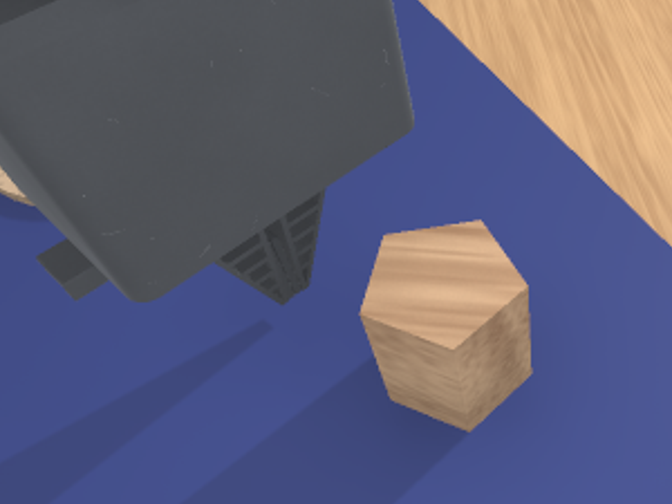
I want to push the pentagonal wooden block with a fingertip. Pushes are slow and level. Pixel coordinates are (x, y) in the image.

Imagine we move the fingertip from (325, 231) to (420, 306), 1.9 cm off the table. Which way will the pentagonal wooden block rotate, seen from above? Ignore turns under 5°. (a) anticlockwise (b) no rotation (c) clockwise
b

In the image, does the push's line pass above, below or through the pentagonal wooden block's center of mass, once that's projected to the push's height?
Through it

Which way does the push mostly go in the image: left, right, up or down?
right
